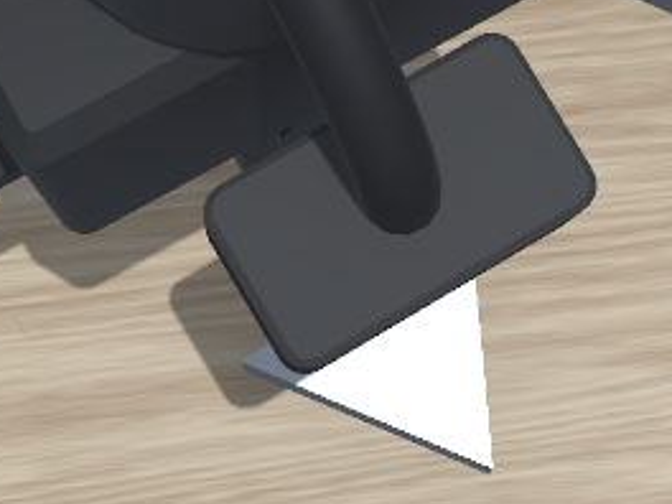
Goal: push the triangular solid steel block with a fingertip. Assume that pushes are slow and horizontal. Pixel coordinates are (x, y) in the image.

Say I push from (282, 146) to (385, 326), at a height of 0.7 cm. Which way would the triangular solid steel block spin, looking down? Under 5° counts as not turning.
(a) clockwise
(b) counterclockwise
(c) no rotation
c

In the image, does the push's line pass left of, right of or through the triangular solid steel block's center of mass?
Through it

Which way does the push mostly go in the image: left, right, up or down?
down
